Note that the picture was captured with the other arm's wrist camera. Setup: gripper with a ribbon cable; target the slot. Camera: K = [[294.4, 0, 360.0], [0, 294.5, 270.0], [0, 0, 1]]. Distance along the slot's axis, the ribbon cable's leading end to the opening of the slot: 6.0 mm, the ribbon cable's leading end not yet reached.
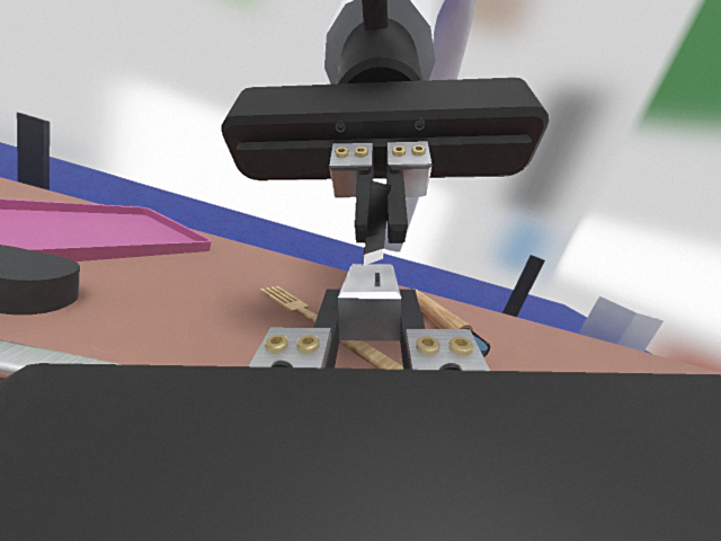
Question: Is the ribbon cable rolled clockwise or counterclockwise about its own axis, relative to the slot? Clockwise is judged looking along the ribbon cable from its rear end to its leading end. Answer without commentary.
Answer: clockwise

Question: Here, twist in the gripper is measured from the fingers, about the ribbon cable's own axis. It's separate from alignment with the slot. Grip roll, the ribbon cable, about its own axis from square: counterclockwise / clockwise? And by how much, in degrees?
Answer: clockwise, 21°

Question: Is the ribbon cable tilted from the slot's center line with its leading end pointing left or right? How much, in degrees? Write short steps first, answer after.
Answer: Leading end at (373, 261)
20 mm back along its center line: (379, 207)
If it were straight, that would be at (373, 207)
The difference has a component of 6.3 px right
At about 2.78 px/mm, that's 6.3 / 2.78 = 2.3 mm
Its rear end leans asin(2.3 / 20) = 7° that way, so its leading end points left
Final answer: left, 7°

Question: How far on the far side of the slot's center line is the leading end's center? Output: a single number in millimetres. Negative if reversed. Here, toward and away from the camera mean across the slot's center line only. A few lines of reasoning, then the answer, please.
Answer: Leading end at (373, 261), slot at (377, 278)
Gap along the axis ≈ 6.0 mm
Pushed straight in, it lands at (373, 277)
Its miss has a component of 1.2 px farther from the camera
Scale that way ≈ 0.67 px/mm
Offset = 1.2 / 0.67 = 1.8 mm
Final answer: +1.8
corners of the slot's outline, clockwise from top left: (375, 272), (379, 272), (380, 286), (375, 286)
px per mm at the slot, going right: 2.7
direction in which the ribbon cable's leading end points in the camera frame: [-0.10, 0.97, 0.23]
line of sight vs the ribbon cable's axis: 78°
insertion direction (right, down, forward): [0.01, 0.97, 0.23]
